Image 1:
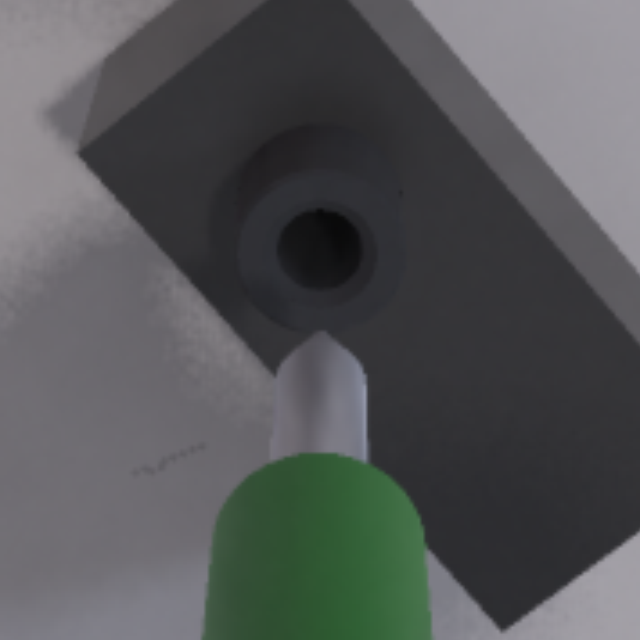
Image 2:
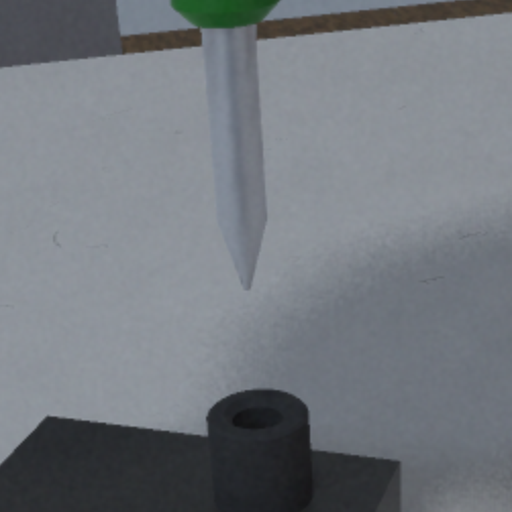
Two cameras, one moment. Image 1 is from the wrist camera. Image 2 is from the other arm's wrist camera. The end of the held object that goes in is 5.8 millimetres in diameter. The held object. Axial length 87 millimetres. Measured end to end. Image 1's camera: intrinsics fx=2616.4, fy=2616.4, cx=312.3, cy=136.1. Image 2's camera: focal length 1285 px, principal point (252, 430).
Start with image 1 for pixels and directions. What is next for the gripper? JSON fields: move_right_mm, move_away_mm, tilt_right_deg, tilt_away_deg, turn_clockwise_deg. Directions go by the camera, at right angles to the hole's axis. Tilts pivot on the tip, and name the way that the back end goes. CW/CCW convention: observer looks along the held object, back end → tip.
{"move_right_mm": 0.0, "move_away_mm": 0.0, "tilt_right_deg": 0, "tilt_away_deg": 0, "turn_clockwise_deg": 0}
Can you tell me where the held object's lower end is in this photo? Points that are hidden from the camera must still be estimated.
(321, 336)
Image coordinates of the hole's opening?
(319, 254)
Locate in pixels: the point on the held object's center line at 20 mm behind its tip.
(319, 455)
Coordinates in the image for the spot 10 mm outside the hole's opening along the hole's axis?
(320, 301)
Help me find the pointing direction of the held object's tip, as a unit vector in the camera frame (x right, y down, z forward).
[0.01, -0.28, 0.96]
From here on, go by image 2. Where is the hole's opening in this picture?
(257, 412)
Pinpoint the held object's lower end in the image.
(247, 288)
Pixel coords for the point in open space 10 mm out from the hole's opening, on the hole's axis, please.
(251, 340)
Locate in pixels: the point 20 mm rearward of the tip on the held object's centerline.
(235, 123)
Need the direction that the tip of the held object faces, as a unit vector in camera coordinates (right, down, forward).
[0.06, 0.86, 0.50]
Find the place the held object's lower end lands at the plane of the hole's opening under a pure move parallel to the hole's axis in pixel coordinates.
(256, 412)
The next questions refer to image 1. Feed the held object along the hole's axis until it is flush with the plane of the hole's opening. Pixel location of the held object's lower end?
(320, 254)
